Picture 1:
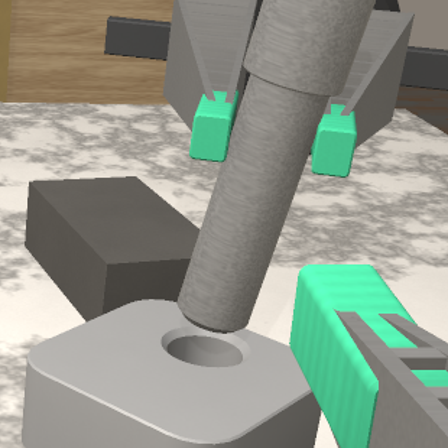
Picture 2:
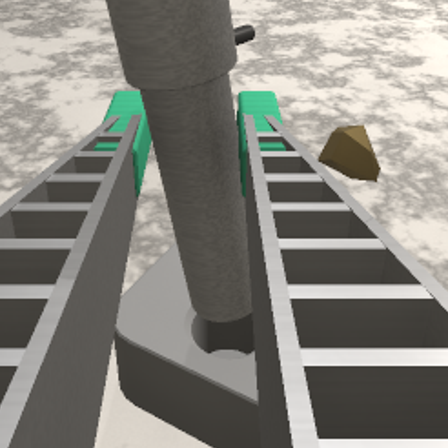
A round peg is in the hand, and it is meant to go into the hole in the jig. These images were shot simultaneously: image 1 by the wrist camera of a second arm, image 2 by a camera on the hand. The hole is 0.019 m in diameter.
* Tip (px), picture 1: (210, 318)
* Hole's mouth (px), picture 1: (205, 346)
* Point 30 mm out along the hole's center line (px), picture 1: (222, 234)
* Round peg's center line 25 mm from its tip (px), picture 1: (241, 227)
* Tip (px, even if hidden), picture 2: (228, 300)
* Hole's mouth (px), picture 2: (228, 323)
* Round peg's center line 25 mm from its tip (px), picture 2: (211, 218)
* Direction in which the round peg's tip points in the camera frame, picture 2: [0.16, 0.88, 0.45]
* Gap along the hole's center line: 7.7 mm
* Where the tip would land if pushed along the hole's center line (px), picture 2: (227, 322)
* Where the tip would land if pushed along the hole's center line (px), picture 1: (206, 346)
